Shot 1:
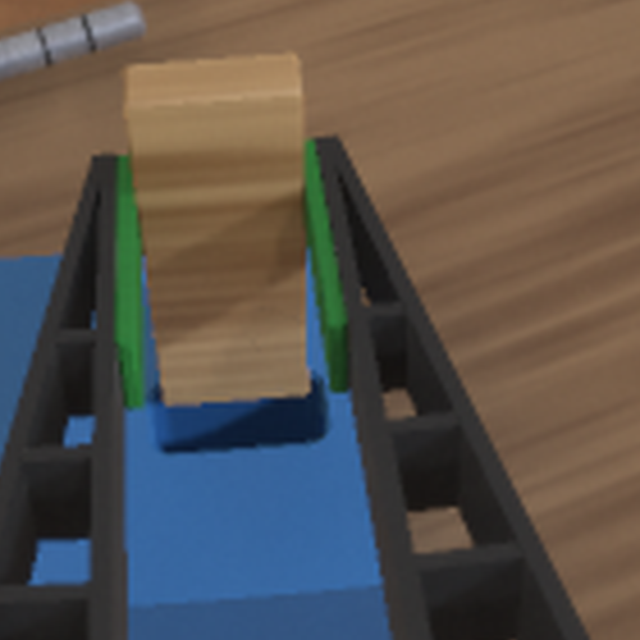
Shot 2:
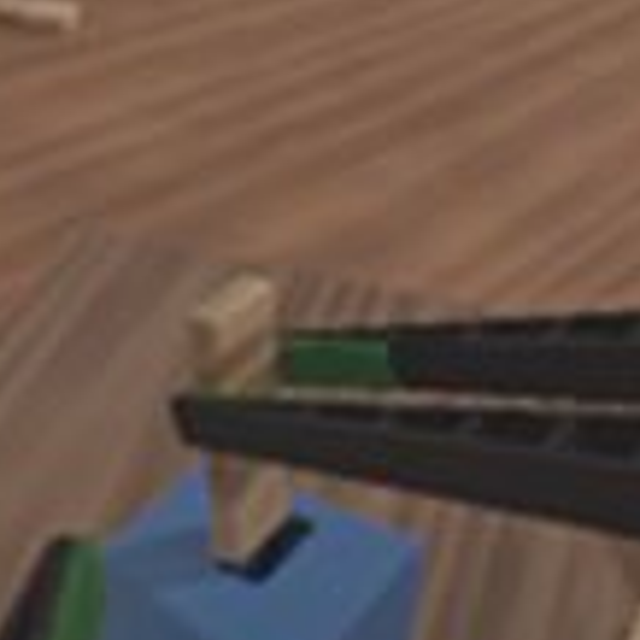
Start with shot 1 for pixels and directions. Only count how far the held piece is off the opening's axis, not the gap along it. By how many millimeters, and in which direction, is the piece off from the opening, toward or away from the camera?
3.5 mm away from the camera
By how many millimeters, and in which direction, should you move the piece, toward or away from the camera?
3.5 mm toward the camera
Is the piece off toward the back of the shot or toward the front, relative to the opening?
Toward the back
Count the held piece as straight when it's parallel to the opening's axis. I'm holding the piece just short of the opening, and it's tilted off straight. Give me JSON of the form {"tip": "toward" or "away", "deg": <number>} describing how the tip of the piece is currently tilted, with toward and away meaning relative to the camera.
{"tip": "toward", "deg": 6.7}
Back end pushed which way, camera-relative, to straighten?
Toward the camera.
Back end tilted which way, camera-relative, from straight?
Away from the camera.
